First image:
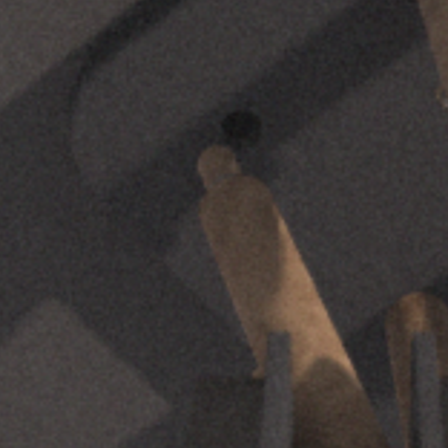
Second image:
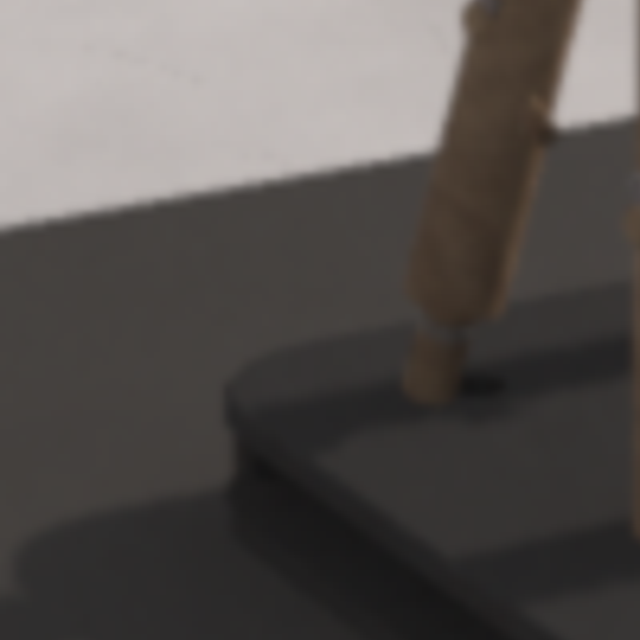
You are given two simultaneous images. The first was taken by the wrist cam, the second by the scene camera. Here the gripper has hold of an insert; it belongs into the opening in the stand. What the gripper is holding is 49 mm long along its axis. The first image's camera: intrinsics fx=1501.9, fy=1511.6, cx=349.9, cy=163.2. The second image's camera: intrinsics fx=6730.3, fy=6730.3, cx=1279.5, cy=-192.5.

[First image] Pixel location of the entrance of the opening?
[241, 130]
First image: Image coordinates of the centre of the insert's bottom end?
[215, 161]
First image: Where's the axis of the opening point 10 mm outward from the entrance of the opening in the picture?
[242, 179]
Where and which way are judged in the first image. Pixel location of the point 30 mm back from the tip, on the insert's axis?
[301, 359]
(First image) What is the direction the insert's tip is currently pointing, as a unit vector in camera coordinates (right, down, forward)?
[-0.31, -0.55, 0.77]
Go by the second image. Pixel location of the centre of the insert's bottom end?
[428, 391]
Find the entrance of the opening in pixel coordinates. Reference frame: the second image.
[475, 385]
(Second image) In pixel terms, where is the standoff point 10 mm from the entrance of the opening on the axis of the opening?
[475, 250]
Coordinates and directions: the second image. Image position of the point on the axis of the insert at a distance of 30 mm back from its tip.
[525, 13]
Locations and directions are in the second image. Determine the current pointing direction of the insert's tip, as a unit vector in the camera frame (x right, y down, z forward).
[-0.27, 0.88, 0.39]
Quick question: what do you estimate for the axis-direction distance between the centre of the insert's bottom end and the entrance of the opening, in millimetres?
0.6 mm
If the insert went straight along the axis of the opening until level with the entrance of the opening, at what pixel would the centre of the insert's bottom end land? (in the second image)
[428, 399]
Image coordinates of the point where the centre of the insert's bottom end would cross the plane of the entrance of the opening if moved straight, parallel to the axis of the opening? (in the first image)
[215, 158]
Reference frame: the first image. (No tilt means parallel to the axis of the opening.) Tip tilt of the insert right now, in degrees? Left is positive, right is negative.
+14.1°
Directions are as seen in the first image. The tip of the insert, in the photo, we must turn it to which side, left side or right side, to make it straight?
right
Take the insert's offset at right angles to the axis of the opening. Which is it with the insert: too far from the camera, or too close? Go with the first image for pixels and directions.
Too far from the camera, 3.1 mm.
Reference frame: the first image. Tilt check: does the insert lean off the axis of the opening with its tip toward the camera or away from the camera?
Toward
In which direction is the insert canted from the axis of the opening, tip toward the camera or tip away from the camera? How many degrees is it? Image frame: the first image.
Toward, 6.4 deg
